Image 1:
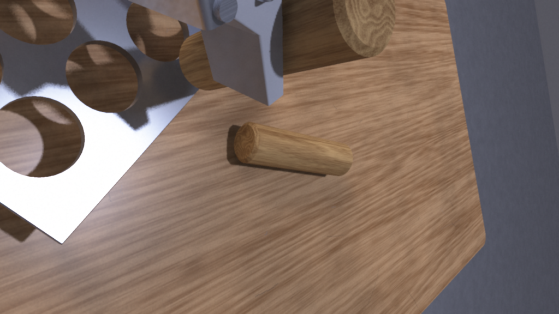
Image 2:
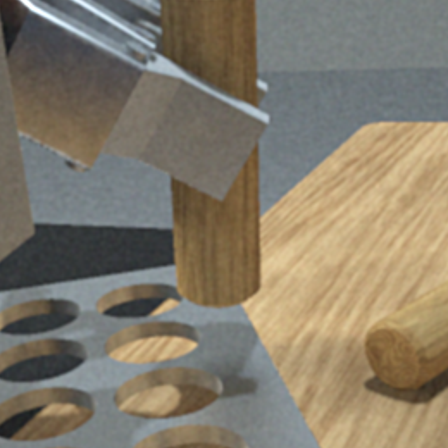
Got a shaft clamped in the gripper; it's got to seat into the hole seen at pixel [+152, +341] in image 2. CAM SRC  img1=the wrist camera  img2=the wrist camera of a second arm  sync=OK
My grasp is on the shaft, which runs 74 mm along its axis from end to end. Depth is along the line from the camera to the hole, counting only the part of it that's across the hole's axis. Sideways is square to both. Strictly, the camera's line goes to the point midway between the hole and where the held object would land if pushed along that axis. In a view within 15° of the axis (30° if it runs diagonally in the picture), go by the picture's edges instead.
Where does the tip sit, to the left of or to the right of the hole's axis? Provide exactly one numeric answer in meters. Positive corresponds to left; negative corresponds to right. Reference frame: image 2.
-0.0175
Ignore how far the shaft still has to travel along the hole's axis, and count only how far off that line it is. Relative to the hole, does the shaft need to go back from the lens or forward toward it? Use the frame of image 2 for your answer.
Back from the lens, 0.8 mm.
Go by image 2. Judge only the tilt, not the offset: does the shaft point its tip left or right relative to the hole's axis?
Left
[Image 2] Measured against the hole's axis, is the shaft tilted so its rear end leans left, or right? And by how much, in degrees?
Right, 3 degrees
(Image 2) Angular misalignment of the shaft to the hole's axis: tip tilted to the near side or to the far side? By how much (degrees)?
Far side, 6 degrees
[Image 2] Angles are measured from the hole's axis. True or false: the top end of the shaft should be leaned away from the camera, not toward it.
True
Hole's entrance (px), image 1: (159, 28)
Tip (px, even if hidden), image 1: (203, 62)
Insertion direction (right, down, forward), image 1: [-0.67, 0.07, 0.74]
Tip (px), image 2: (219, 291)
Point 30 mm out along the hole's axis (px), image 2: (137, 226)
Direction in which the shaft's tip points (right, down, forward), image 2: [0.05, 0.89, 0.46]
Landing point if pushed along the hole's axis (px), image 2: (223, 334)
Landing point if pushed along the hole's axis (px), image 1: (188, 70)
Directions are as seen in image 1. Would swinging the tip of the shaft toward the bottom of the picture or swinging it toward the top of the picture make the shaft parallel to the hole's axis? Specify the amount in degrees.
Down, 3 degrees
